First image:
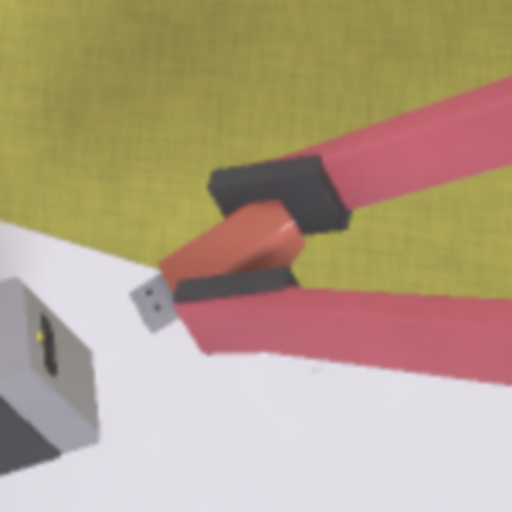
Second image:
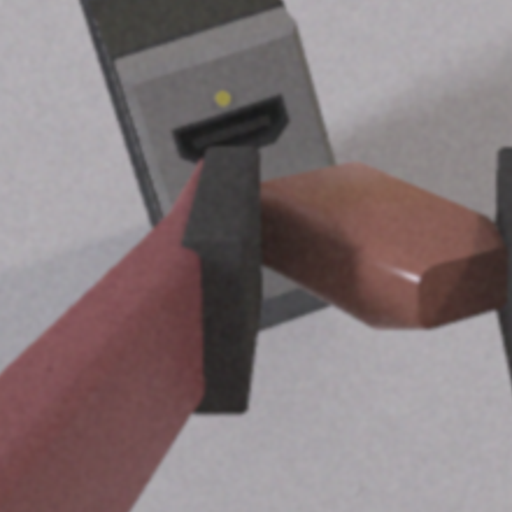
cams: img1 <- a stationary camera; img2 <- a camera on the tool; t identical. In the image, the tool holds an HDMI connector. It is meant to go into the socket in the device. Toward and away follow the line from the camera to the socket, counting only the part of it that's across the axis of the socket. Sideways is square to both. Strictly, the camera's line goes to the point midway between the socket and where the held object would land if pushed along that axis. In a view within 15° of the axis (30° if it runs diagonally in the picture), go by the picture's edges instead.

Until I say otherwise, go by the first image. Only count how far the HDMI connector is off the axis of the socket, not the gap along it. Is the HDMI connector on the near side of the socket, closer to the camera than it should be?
No
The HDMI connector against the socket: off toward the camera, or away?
away
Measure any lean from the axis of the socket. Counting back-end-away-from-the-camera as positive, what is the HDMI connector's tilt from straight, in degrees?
14 degrees
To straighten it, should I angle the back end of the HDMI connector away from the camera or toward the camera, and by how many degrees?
Toward the camera, 14 degrees
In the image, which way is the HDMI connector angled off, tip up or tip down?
Tip down
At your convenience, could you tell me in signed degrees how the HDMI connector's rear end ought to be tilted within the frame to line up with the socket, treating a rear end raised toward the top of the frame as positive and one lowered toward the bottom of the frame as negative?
-14°
